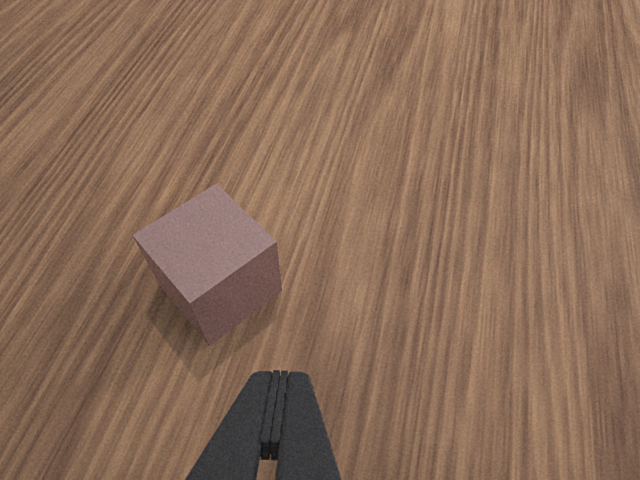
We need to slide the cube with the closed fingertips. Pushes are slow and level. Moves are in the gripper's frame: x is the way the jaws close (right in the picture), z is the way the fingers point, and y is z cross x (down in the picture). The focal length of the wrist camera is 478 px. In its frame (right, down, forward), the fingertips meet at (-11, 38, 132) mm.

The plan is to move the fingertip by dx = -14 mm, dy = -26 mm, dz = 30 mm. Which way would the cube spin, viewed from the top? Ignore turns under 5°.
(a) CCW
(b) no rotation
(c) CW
a

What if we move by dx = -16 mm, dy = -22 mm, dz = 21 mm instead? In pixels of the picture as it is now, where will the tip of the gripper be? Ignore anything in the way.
(234, 278)

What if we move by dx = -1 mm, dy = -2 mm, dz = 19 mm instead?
(281, 340)

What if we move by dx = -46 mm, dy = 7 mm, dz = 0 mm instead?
(114, 396)

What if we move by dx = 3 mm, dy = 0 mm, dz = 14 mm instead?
(293, 353)

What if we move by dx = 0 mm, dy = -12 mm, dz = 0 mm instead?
(280, 338)

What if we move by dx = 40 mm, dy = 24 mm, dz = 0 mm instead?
(417, 454)
